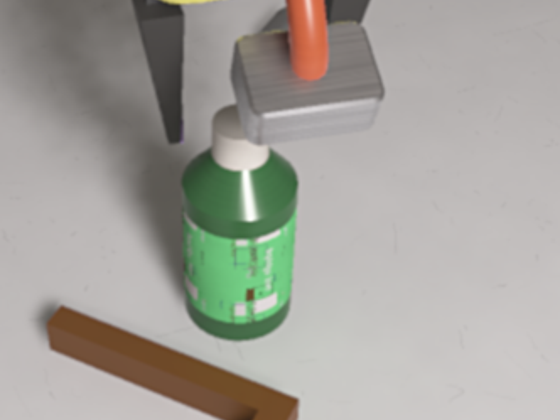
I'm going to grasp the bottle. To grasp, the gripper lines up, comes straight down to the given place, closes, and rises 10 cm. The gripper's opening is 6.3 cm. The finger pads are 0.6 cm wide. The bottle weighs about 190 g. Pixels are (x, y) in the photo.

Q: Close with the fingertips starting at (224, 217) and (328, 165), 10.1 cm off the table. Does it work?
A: No.
